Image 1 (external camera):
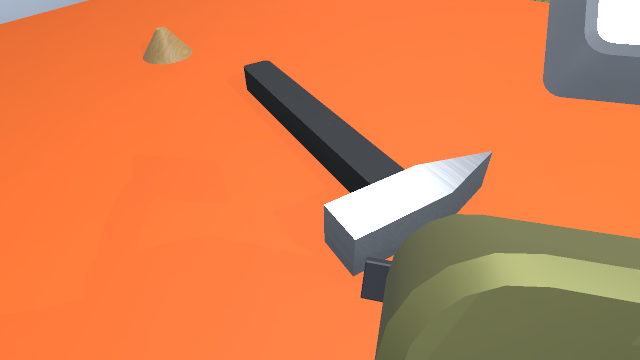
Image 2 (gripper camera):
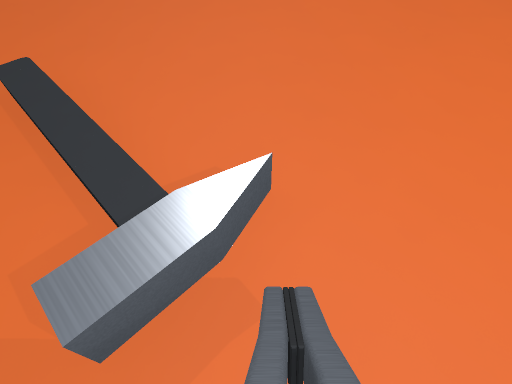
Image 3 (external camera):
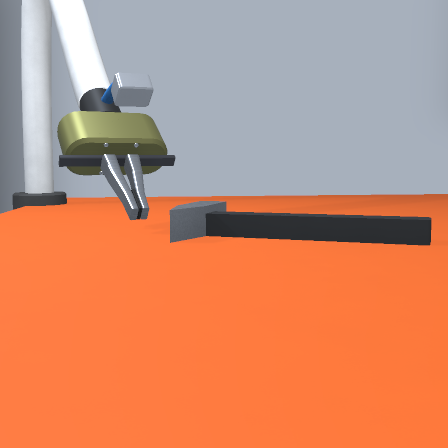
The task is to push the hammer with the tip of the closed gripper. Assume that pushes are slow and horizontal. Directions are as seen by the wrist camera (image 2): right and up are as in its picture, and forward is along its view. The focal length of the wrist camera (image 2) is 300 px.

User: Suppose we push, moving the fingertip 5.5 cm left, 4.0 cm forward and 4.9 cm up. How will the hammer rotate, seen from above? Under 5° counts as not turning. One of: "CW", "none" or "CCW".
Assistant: CCW

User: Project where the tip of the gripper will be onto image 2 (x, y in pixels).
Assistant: (174, 183)

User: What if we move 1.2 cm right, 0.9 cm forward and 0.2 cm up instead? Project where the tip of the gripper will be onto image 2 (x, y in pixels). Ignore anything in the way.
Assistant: (313, 292)
